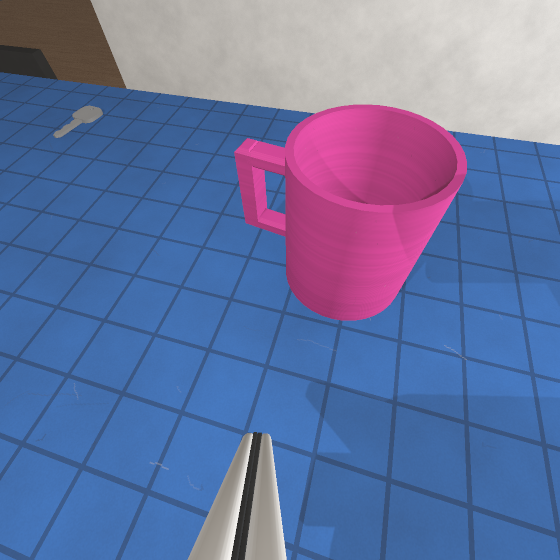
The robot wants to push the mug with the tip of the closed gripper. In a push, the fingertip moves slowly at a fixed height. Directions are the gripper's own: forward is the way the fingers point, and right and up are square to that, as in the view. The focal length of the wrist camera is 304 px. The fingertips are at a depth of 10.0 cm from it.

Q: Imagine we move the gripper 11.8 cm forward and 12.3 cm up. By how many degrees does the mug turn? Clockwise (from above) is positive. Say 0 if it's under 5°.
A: 32
